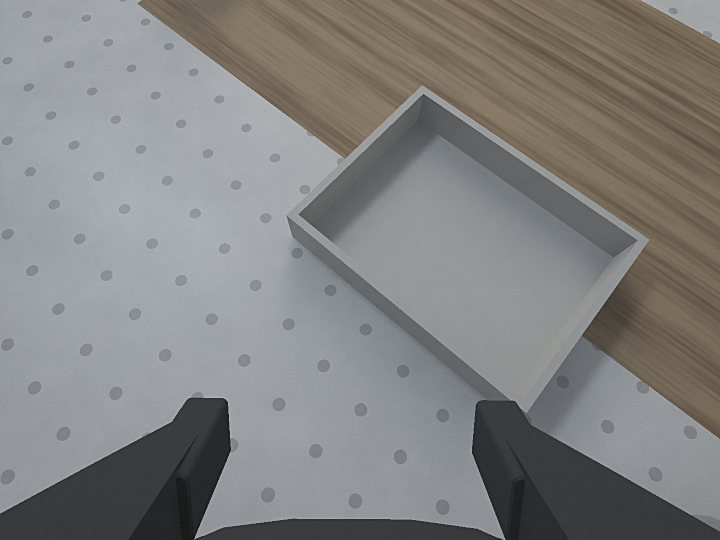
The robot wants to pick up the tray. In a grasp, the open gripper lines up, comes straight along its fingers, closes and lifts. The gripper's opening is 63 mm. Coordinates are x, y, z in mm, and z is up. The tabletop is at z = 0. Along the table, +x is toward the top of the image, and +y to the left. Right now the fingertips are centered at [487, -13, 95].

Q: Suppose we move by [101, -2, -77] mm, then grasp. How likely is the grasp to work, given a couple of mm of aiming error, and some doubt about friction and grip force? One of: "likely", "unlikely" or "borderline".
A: borderline

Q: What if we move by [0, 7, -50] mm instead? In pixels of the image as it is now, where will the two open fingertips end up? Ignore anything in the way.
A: [245, 431] and [421, 432]

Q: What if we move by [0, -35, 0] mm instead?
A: [365, 425] and [606, 427]

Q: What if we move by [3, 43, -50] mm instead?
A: [146, 422] and [321, 424]

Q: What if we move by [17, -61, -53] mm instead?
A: [430, 383] and [594, 385]

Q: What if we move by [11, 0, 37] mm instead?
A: [189, 356] and [514, 359]

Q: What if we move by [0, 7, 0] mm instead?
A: [203, 425] and [446, 427]

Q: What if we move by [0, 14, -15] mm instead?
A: [194, 427] and [412, 429]

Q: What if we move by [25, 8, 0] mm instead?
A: [211, 329] and [437, 331]
